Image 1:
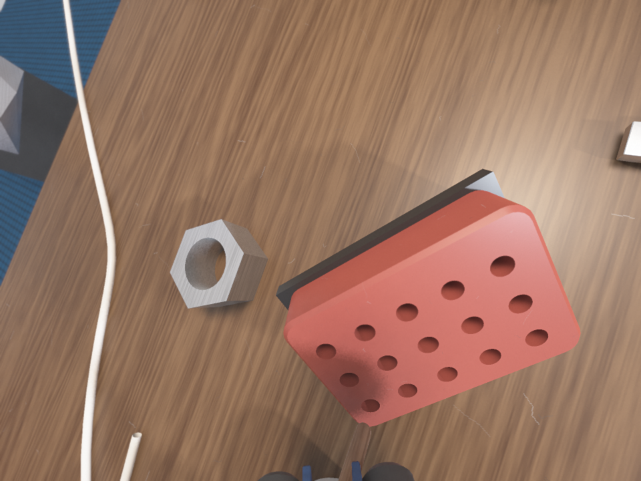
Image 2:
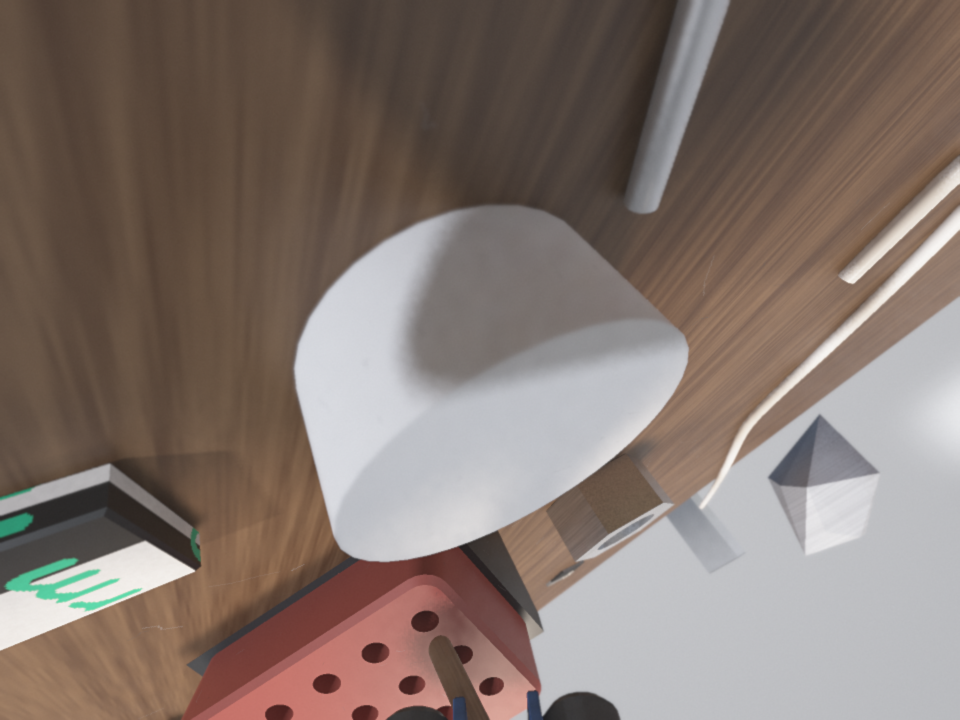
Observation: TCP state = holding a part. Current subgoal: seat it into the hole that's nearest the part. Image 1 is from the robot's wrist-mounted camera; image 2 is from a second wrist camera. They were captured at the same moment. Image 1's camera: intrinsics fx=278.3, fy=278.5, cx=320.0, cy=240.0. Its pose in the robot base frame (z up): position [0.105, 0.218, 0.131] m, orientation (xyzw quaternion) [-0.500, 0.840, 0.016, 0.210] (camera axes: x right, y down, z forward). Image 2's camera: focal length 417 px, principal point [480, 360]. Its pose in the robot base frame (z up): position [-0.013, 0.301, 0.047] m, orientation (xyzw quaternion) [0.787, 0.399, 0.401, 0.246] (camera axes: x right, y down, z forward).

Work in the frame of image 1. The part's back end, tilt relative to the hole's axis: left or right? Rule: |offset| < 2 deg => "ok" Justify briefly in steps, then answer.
Leading end at [365, 424]
10 mm back along its center line: [355, 456]
If it were straight, that would be at [369, 460]
The difference has a component of 13.0 px left
At about 3.58 px/mm, that's 13.0 / 3.58 = 3.6 mm
Its back end leans asin(3.6 / 10) = 21° that way, so its leading end points right
Answer: left

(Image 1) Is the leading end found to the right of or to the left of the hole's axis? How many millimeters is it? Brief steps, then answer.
Leading end at [365, 424], hole at [370, 405]
Gap along the axis ≈ 5.6 mm
Pushed straight in, it lands at [363, 408]
Its miss has a component of 7.4 px left
Scale that way ≈ 3.05 px/mm
Offset = 7.4 / 3.05 = 2.4 mm
Answer: left, 2.4 mm

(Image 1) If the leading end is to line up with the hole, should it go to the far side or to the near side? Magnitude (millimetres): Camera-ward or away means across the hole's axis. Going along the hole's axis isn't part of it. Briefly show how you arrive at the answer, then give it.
Image 1: leading end at [365, 424], hole at [370, 405]
Image 2: leading end at [435, 639], hole at [425, 621]
Let g be the gap along the axis, d the offset away from image 1's camera, and s the offset to the right in image 1
s ≈ -2.4 mm
In image 1 it looks 5.0 mm out along the axis: 0.8 g + 0.6 d + 0.01 s = 5.0
In image 2 it looks 3.3 mm out along the axis: 0.75 g - 0.64 d + 0.13 s = 3.3
Solving: g = 5.6 mm, d = 0.9 mm
Answer: near side, 0.9 mm

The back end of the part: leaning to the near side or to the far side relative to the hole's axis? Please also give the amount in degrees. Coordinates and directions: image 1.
near side, 5 deg
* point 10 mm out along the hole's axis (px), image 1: [374, 437]
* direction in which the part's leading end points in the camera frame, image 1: [0.41, -0.32, 0.86]
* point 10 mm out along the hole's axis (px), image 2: [425, 666]
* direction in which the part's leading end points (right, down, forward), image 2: [-0.48, -0.28, 0.83]
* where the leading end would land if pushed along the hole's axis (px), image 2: [435, 616]

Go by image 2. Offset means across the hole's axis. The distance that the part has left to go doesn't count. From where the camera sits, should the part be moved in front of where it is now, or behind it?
behind
